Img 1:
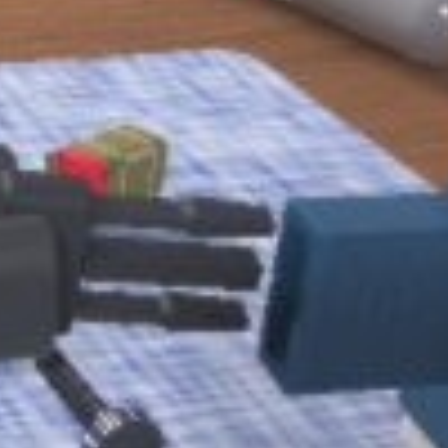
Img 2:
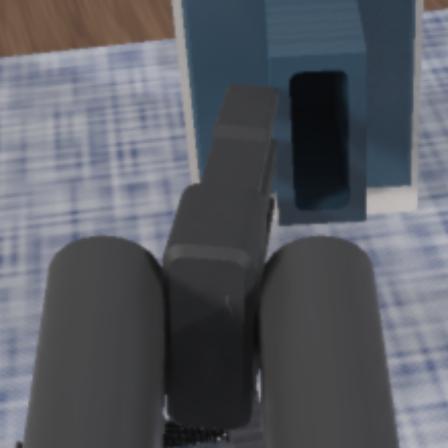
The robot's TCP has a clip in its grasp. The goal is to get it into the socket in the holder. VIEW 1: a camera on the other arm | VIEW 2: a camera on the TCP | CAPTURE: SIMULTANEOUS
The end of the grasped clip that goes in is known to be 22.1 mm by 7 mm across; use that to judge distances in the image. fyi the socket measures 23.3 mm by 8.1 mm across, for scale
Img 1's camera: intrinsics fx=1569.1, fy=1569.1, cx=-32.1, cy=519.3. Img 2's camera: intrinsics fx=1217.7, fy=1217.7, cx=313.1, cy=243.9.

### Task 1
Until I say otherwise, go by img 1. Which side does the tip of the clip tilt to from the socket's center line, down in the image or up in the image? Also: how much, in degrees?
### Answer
down, 6°
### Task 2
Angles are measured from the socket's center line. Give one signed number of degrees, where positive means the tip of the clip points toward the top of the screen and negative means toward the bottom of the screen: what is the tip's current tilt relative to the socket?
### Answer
-6
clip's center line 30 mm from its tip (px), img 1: (77, 257)
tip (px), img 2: (251, 149)
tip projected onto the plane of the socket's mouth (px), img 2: (251, 145)
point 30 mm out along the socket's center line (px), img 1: (104, 308)
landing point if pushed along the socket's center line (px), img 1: (263, 268)
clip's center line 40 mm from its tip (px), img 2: (212, 326)
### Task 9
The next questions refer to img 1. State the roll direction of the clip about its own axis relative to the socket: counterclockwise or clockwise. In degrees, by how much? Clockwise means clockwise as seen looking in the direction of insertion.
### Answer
clockwise, 4°
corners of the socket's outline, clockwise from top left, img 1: (288, 219), (309, 242), (282, 375), (263, 350)
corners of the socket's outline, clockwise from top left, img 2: (288, 72), (348, 69), (349, 208), (294, 211)
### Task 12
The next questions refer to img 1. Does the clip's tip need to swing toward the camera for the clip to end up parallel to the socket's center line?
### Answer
no
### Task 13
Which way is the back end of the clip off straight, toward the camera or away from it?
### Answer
Away from the camera, by 5°.
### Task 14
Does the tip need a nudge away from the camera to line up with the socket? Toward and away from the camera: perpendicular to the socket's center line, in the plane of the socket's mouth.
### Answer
no
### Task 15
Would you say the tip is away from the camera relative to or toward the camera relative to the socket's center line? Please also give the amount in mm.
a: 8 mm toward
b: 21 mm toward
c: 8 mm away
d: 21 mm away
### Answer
c
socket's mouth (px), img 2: (320, 143)
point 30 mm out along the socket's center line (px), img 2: (336, 277)
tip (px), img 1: (257, 269)
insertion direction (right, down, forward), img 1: [0.97, -0.08, 0.21]
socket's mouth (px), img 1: (285, 298)
